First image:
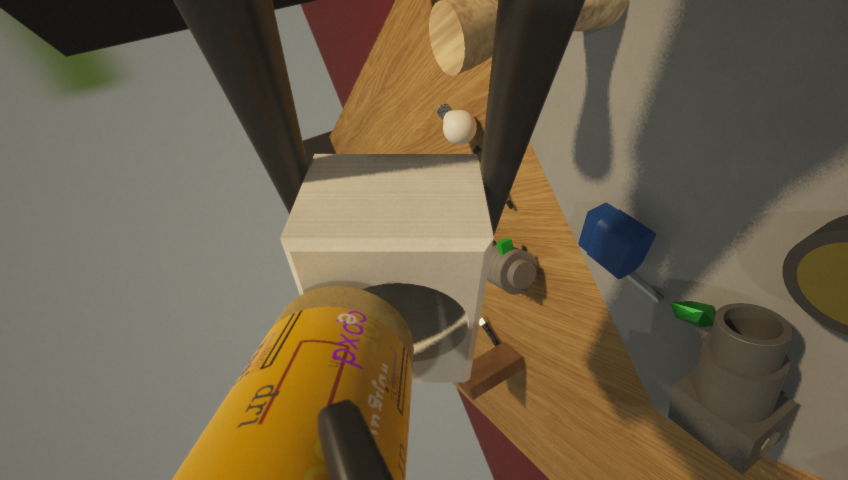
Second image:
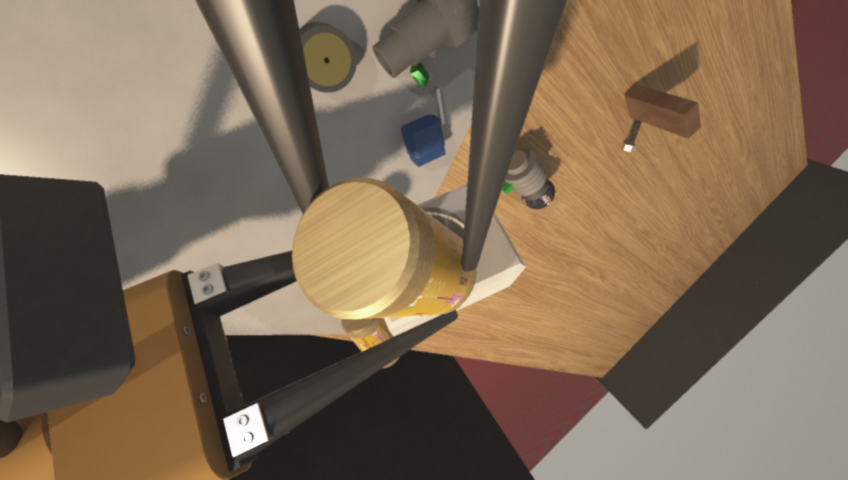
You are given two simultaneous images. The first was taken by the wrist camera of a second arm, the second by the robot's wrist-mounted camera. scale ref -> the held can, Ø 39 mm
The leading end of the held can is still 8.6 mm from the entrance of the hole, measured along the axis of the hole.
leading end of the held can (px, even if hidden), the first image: [345, 343]
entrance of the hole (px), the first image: [400, 327]
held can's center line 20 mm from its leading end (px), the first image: [327, 396]
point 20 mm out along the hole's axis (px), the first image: [397, 390]
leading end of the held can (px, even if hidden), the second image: [435, 271]
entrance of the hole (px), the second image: [431, 245]
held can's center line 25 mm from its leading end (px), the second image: [417, 266]
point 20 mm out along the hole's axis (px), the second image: [431, 230]
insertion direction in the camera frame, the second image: [0.01, 0.34, 0.94]
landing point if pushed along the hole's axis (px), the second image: [435, 276]
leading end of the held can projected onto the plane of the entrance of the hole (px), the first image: [349, 317]
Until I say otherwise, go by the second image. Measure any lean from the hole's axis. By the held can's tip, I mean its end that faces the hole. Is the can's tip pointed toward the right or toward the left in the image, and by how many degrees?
Toward the right, 17.7°
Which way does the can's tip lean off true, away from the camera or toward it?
Away
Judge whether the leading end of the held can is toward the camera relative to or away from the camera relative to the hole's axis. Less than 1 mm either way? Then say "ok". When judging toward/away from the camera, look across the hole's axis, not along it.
toward
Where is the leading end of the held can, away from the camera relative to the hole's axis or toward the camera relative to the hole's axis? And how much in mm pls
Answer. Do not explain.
15.7 mm toward
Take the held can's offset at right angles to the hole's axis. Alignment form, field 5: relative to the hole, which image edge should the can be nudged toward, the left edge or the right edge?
Left edge
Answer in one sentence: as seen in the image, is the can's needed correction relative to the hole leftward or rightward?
Its needed correction is leftward.
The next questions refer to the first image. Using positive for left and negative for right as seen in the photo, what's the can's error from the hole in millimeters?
+15.7 mm
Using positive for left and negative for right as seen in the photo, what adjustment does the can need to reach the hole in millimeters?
-15.7 mm
